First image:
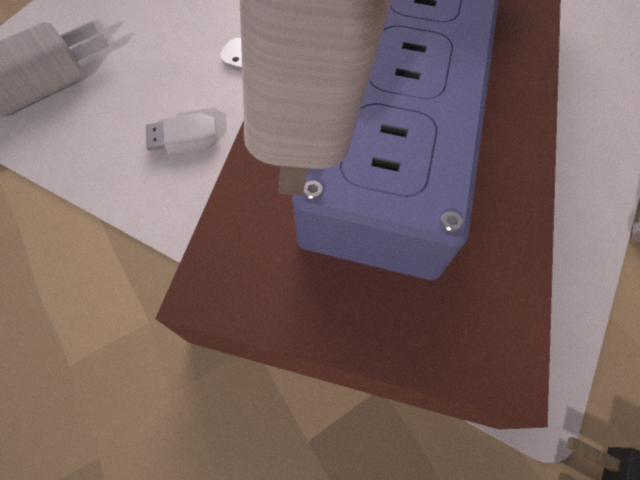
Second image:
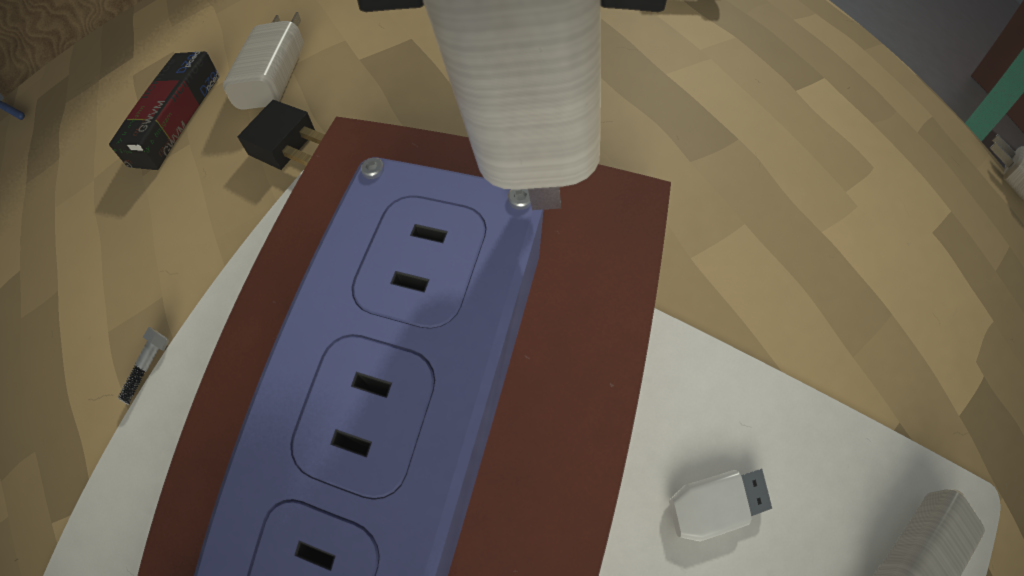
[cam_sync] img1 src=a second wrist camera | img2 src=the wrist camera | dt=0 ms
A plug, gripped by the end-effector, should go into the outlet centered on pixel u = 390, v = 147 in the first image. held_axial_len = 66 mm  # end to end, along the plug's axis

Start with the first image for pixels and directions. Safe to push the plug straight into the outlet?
No. Tilt the plug's rear end 7° to the left and 5° nearer to the camera, pivoting on its leading end. Twist it 15° clockwise, as seen from its rear end. Shift the plug 26.7 mm to the right and 17.0 mm further from the camera. Then push it straight in.
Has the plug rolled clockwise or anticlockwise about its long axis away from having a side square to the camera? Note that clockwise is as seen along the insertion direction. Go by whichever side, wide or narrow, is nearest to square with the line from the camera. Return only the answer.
Anticlockwise
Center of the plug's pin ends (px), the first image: (291, 173)
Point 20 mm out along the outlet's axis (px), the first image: (402, 97)
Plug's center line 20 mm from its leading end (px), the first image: (298, 116)
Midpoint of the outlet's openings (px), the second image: (419, 256)
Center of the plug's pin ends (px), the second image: (545, 182)
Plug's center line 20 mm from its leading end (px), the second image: (537, 125)
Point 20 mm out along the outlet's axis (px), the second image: (403, 205)
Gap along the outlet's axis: 7.8 mm
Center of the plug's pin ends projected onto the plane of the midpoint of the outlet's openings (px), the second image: (543, 202)
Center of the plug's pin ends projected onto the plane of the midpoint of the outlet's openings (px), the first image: (293, 189)
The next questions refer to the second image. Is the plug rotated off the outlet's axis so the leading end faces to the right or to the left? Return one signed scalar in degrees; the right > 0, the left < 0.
+8
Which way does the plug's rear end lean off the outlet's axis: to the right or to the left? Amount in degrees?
8° left
